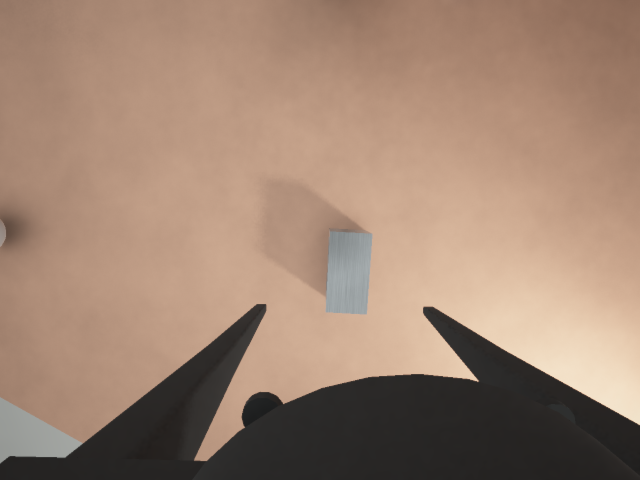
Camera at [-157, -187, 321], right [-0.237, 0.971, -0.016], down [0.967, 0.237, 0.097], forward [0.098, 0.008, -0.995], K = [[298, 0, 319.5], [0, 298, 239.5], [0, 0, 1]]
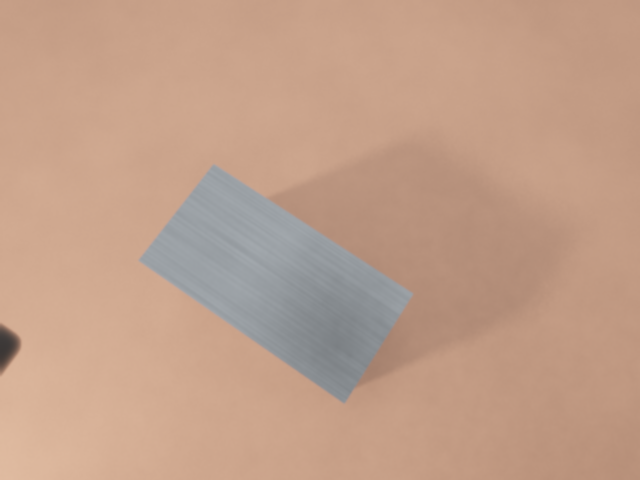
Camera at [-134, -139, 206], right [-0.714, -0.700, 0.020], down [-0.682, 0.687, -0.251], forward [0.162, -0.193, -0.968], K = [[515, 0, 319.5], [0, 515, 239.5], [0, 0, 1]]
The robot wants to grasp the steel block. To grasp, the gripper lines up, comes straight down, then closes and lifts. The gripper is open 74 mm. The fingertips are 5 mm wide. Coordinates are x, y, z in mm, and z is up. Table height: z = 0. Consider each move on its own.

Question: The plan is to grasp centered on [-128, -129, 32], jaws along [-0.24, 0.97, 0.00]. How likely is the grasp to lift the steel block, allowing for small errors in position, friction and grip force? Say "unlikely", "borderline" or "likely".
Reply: unlikely

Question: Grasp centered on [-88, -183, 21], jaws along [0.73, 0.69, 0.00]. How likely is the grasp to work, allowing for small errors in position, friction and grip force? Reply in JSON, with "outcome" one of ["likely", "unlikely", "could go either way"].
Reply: {"outcome": "unlikely"}

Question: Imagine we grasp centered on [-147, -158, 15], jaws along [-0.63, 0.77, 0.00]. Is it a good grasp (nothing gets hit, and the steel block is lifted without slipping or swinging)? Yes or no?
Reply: No

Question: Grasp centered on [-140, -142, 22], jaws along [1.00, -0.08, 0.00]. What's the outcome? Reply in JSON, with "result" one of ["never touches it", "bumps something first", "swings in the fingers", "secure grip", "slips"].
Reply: {"result": "bumps something first"}

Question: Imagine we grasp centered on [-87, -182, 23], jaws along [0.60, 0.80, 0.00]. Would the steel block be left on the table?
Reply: Yes.
